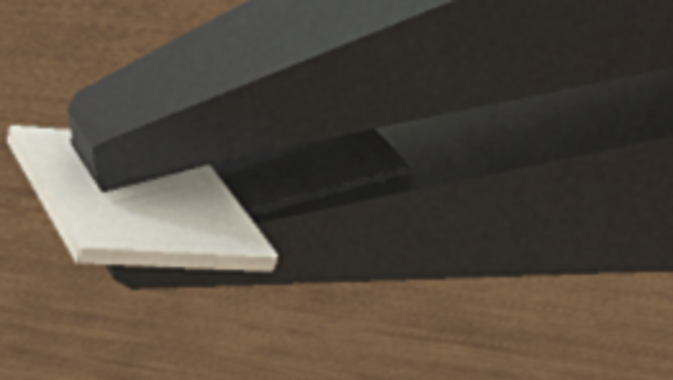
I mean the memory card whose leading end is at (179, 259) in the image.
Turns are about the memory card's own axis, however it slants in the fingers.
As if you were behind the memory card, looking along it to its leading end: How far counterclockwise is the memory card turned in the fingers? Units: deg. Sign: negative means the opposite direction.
19.4

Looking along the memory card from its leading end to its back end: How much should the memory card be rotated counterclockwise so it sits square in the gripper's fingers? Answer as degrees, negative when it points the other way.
19.4

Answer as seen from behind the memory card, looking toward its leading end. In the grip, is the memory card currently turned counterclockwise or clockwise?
Counterclockwise

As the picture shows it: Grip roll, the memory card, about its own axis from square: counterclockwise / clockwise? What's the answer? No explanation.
Clockwise
